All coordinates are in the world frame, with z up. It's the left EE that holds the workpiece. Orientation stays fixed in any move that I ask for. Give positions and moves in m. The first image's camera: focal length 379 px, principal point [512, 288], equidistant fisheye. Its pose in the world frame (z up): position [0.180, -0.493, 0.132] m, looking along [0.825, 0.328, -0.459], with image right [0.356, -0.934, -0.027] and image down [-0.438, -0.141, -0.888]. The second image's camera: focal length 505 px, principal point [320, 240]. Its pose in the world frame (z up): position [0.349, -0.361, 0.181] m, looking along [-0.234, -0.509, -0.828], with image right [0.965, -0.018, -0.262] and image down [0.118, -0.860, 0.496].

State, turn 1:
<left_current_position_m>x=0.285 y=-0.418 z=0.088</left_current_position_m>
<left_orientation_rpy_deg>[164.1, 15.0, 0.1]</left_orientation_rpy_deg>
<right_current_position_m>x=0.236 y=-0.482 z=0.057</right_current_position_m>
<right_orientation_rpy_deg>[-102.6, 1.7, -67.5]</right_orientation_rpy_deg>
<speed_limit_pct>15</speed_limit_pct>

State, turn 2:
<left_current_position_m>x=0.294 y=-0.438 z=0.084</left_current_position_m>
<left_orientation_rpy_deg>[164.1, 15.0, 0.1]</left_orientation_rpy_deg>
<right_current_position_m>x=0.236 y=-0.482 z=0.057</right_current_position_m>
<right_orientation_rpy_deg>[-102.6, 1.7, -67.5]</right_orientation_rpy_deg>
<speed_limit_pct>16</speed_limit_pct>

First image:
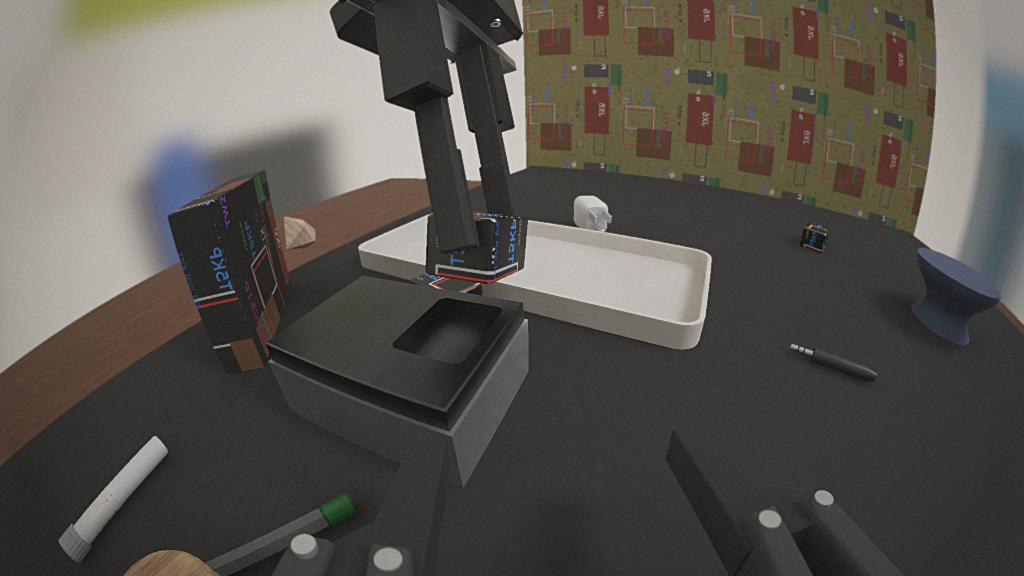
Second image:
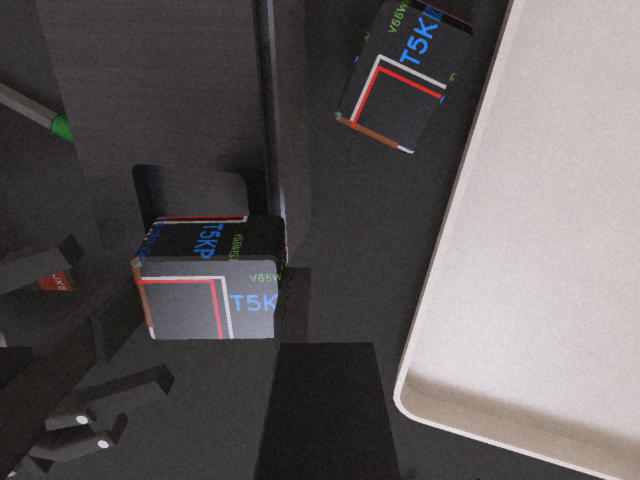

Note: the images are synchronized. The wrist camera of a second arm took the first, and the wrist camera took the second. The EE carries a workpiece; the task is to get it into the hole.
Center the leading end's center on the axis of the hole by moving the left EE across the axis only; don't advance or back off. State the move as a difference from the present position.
x=-0.017 y=0.004 z=0.000
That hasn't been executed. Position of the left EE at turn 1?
x=0.285 y=-0.418 z=0.088
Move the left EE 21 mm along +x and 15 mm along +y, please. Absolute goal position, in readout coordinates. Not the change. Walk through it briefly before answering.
Now at x=0.294 y=-0.438 z=0.084
Move by x=0.021 y=0.015 z=0.000
x: 0.294 + 0.021 = 0.315
y: -0.438 + 0.015 = -0.423
z: 0.084 + 0.000 = 0.084
Answer: x=0.315 y=-0.423 z=0.084
